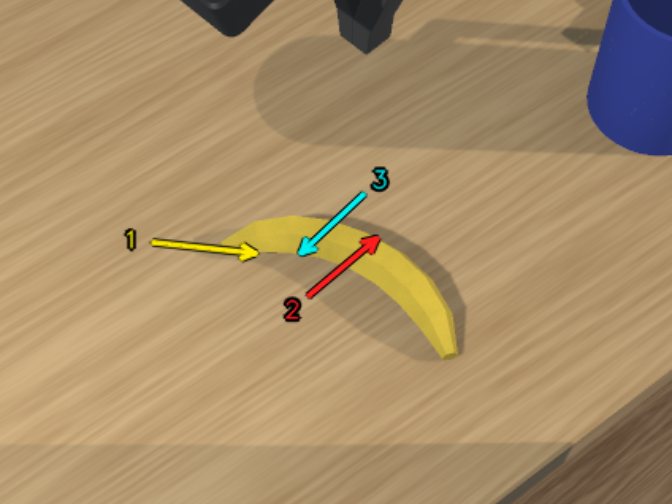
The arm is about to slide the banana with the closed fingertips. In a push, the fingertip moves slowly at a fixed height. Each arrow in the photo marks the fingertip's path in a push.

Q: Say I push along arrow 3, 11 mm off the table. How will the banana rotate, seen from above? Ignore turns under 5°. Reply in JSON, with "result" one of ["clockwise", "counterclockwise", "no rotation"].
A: {"result": "counterclockwise"}
